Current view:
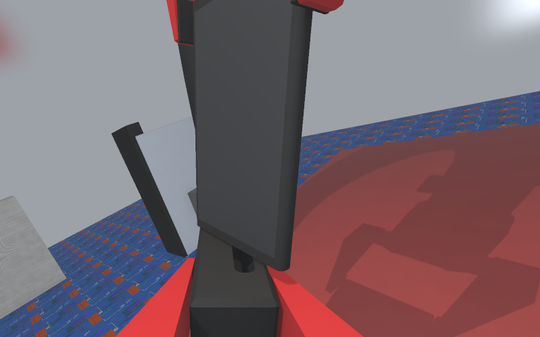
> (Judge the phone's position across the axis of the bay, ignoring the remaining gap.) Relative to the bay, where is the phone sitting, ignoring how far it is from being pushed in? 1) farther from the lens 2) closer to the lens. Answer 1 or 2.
2
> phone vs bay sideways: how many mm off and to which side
2.0 mm, left
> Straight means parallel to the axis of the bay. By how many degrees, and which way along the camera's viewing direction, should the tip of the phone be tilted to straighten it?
3° away from the camera
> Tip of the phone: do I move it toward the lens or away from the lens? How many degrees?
Away from the lens, 3°
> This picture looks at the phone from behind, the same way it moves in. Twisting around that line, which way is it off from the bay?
Counterclockwise.
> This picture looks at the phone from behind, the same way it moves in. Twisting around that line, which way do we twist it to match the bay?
Clockwise.
